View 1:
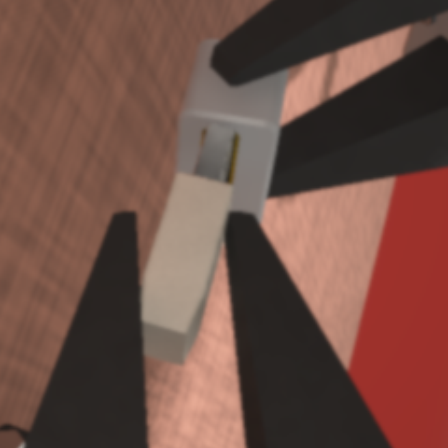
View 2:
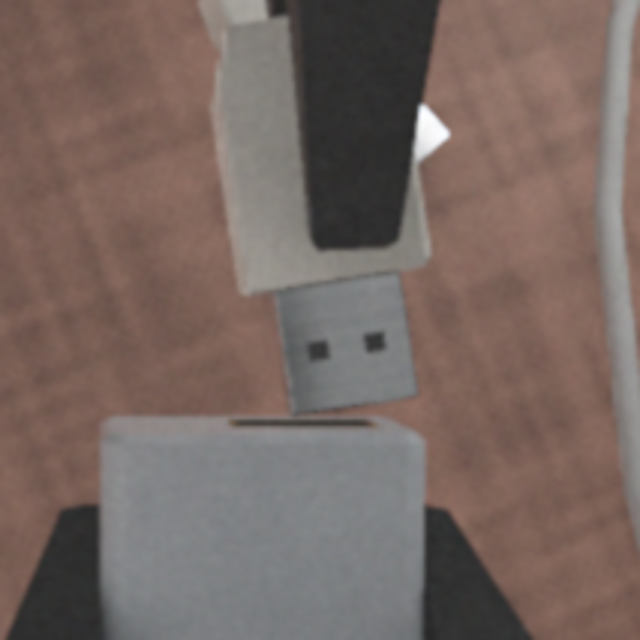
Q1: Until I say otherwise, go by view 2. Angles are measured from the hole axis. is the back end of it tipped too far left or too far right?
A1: left
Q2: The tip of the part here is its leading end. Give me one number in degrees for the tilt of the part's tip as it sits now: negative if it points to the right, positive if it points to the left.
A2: -9°
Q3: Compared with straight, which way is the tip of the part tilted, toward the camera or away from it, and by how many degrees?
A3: Toward the camera, 2°
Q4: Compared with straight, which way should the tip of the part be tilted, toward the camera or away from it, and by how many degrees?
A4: Away from the camera, 2°
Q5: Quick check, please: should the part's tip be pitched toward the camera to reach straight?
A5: No
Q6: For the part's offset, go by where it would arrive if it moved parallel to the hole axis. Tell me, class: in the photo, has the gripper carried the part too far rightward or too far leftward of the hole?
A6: It has carried it too far rightward.
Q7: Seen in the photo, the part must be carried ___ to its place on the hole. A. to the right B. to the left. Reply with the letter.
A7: B
